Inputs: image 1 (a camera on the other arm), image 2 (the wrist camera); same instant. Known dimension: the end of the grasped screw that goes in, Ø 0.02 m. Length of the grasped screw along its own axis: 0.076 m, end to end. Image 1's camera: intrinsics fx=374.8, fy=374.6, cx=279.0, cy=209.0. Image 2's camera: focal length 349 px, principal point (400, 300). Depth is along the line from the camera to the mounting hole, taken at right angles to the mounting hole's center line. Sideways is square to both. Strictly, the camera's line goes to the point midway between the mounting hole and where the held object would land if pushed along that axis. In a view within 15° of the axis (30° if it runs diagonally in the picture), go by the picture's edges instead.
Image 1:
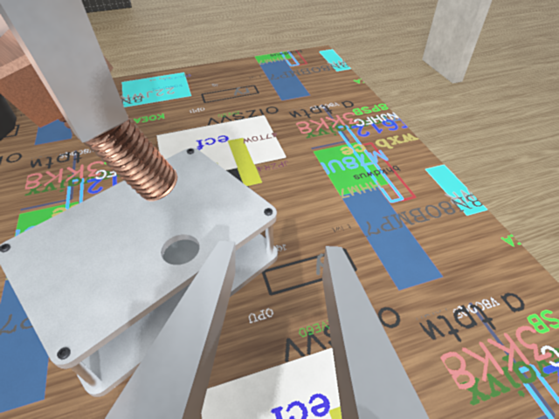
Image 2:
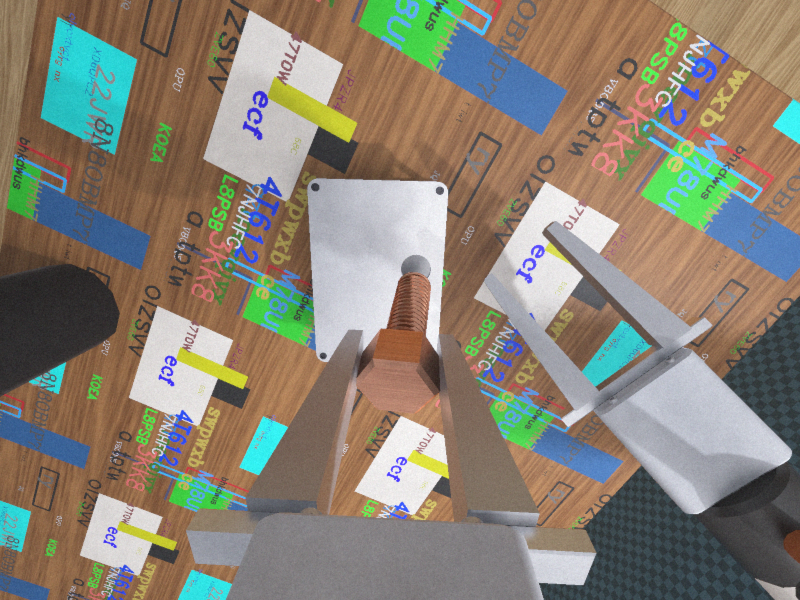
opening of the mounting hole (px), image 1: (180, 249)
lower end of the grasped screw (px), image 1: (159, 184)
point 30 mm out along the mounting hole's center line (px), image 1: (167, 212)
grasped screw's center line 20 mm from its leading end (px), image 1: (133, 156)
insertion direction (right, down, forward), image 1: [0.01, 0.69, 0.73]
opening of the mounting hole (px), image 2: (415, 269)
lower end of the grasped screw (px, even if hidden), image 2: (414, 285)
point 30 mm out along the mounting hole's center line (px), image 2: (416, 280)
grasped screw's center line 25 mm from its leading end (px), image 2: (409, 312)
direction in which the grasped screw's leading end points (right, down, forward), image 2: [0.13, -0.59, 0.79]
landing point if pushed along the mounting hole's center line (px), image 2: (413, 267)
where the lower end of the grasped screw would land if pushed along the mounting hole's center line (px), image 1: (180, 246)
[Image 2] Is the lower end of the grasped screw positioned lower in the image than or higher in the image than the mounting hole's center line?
higher
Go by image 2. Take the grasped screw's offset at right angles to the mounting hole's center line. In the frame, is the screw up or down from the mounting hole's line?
It's up from the line in the frame.
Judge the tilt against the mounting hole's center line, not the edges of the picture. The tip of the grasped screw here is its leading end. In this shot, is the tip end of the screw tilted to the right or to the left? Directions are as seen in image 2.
It's tilted to the right.
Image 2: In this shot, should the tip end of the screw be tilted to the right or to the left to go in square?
It should be tilted to the left.
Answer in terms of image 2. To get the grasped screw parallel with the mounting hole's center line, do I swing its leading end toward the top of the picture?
no
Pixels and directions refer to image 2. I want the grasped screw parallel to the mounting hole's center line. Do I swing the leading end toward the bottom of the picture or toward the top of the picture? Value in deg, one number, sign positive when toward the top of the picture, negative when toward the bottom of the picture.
-18
